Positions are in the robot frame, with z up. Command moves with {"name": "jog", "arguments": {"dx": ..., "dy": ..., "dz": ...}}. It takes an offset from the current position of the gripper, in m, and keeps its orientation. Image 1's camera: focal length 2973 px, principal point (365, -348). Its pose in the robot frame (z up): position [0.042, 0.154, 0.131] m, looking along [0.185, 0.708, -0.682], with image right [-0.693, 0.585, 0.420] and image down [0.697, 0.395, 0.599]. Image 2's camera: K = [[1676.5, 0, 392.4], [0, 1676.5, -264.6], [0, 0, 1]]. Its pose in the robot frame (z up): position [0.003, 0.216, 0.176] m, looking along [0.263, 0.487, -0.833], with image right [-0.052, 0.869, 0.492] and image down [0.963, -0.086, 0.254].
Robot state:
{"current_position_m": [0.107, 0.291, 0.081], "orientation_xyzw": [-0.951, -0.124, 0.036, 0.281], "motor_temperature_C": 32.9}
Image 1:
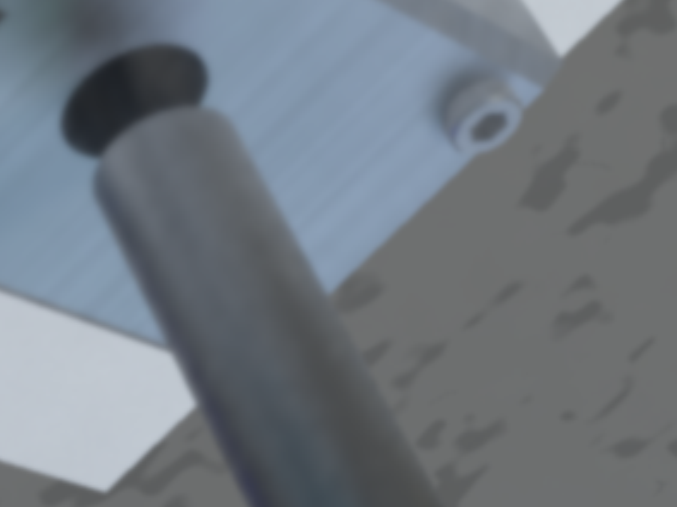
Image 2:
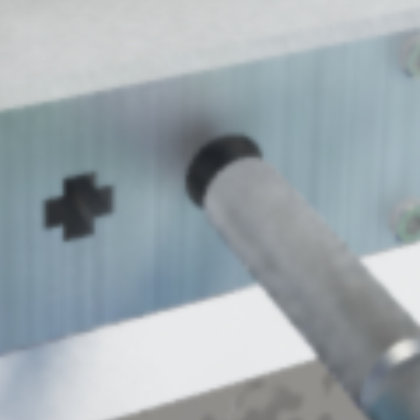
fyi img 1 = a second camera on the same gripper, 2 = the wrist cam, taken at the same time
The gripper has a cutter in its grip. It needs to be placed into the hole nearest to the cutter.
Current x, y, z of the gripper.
[0.107, 0.291, 0.081]
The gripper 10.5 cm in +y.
{"name": "jog", "arguments": {"dx": 0.000, "dy": 0.105, "dz": 0.000}}
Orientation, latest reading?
[-0.951, -0.124, 0.036, 0.281]
